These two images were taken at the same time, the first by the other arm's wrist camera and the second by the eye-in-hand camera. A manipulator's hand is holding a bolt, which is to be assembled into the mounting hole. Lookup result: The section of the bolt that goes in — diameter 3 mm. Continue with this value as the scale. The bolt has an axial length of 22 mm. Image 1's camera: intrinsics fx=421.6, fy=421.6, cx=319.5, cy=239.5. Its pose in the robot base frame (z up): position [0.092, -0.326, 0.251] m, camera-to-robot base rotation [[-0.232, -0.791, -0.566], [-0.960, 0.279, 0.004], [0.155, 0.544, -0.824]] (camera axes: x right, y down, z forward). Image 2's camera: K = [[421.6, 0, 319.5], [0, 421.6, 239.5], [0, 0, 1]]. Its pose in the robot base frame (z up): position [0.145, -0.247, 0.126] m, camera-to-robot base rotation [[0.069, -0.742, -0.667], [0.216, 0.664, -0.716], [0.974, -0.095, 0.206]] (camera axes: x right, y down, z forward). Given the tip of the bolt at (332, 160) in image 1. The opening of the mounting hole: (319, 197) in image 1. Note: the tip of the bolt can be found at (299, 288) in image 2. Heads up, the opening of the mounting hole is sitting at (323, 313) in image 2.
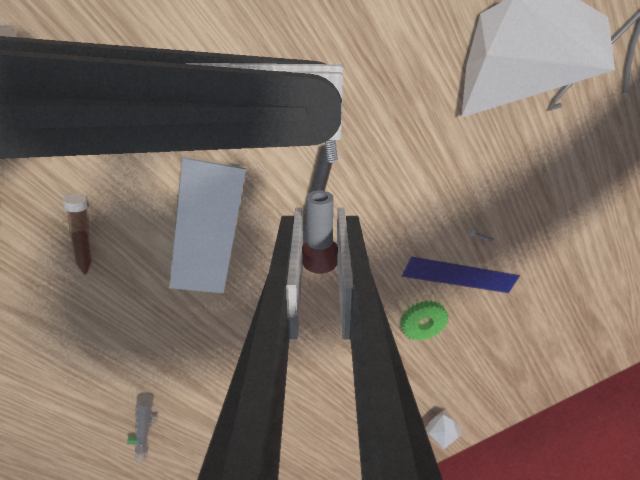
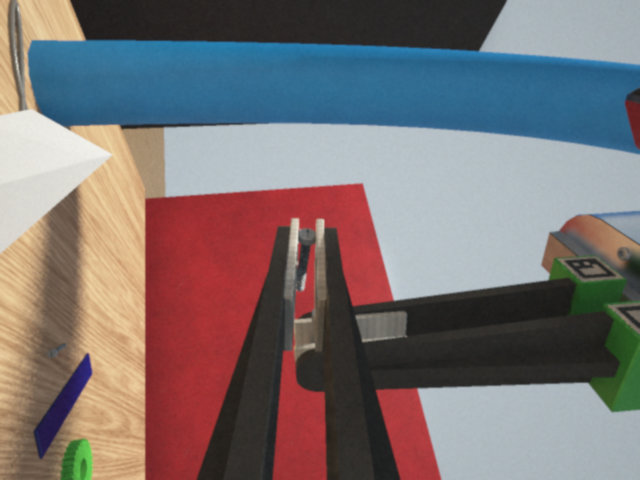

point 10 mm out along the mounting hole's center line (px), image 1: (319, 162)
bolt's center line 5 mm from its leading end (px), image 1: (330, 143)
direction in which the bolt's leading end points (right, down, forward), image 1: [0.13, 0.76, 0.64]
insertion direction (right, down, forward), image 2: [-0.05, 0.88, 0.48]
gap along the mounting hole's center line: 7 mm
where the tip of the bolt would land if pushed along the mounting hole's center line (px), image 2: (298, 306)
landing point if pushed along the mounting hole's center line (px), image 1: (332, 183)

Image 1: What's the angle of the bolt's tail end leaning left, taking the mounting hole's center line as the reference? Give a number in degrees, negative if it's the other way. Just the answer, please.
7.4

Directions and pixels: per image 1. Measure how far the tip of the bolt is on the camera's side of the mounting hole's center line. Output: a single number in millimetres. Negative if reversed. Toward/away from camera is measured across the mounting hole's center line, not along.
-8

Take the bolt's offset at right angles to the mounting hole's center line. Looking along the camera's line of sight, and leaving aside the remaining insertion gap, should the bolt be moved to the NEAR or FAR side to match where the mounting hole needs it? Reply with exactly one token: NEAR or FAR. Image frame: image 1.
NEAR

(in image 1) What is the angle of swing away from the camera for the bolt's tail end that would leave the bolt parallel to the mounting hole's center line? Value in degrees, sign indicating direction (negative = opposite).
4.4
